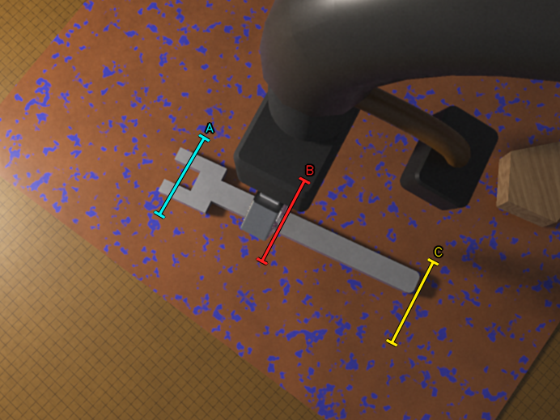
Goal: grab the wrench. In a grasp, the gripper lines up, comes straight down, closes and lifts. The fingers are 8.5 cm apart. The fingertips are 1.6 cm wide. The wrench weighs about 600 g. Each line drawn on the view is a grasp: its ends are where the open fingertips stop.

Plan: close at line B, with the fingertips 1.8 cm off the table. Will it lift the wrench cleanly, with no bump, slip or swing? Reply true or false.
false
